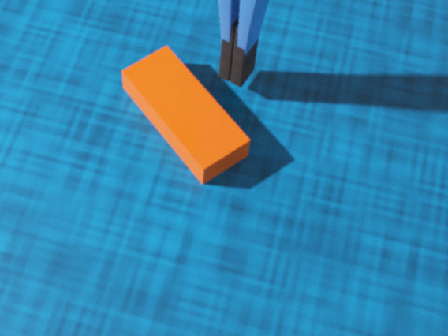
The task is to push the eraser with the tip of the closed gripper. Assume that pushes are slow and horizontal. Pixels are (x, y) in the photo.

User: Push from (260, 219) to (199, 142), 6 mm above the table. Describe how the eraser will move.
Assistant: It slides along with almost no turn.
